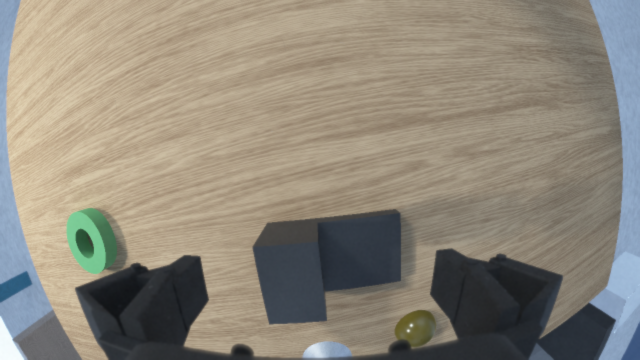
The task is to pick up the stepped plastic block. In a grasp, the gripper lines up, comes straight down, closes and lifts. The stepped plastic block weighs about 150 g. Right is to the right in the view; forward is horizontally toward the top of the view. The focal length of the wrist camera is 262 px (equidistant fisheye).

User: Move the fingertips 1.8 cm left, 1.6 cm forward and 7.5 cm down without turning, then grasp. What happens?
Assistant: It slips out as the fingers close.

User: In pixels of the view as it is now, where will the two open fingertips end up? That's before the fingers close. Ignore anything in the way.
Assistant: (220, 208) and (367, 205)

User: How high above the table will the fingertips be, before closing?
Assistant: 2.1 cm
